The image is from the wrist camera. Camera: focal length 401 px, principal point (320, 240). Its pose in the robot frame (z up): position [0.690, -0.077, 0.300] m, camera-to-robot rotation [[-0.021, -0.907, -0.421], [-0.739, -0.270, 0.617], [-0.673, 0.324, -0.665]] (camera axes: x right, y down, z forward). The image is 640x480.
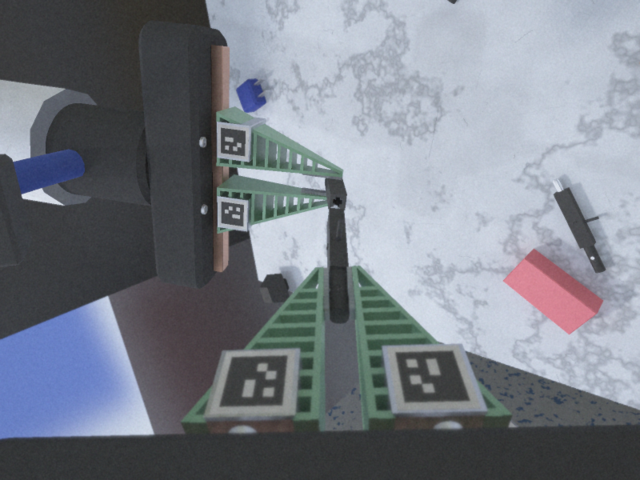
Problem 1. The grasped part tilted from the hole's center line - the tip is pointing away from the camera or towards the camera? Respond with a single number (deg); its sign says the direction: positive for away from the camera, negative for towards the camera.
-6.9
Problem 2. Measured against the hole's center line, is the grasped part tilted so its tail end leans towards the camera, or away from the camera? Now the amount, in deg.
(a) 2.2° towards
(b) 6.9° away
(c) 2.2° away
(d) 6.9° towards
b
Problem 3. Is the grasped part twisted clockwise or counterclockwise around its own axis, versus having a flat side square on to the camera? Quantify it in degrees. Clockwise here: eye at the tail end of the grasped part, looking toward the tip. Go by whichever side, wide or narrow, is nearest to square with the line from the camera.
Can't tell exactly from this view: probably between 27.0° clockwise and 2.0° counterclockwise. I'd look again from closer, or from another side.
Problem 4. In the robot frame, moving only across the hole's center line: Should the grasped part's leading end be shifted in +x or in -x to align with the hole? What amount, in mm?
-x, 0.3 mm
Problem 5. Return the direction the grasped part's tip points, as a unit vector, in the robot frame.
[0.13, 0.66, -0.74]
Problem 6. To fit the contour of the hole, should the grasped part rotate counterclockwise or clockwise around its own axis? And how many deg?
Can't tell exactly from this view: somewhere between 14.0° clockwise and 15.0° counterclockwise. A closer look or another angle would help.
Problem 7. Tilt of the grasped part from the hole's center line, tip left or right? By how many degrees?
right, 3.9°
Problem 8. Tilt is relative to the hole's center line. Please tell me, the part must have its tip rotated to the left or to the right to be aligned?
To the left.
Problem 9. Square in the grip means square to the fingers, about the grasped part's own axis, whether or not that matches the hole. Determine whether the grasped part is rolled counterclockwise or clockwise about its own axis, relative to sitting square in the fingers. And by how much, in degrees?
Hard to tell from this view: probably between 19.0° clockwise and 10.0° counterclockwise. A closer look or another angle would help.
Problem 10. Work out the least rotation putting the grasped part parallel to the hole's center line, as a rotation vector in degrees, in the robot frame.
[3, 5, 5]
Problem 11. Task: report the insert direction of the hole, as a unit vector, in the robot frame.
[0.00, 0.70, -0.72]
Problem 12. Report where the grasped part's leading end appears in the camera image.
(335, 207)
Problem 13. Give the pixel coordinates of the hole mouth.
(337, 201)
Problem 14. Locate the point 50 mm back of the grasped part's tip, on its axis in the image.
(337, 278)
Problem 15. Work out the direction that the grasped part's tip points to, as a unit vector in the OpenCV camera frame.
[0.01, -0.54, 0.84]
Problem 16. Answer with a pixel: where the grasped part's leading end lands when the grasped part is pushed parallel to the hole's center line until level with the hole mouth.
(333, 201)
